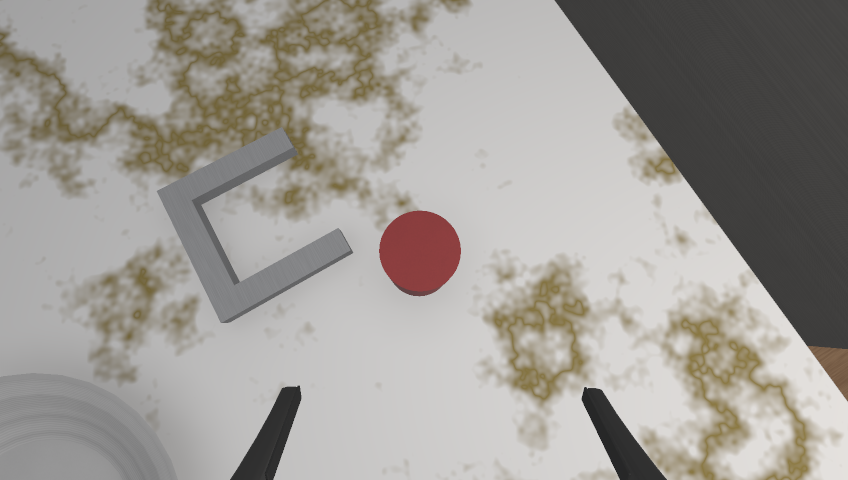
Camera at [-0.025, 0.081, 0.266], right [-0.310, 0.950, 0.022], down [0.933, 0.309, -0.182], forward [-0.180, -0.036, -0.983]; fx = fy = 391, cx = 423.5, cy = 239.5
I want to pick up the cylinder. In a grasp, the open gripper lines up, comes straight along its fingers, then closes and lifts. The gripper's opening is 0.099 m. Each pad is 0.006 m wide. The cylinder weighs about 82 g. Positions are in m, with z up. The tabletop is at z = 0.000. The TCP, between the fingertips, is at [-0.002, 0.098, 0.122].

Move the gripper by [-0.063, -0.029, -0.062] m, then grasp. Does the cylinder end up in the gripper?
Yes.

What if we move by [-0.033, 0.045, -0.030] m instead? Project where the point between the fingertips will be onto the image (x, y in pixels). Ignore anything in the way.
[559, 336]

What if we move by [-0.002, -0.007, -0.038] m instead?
[424, 366]

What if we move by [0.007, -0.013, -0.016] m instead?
[401, 392]

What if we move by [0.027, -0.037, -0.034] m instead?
[335, 411]
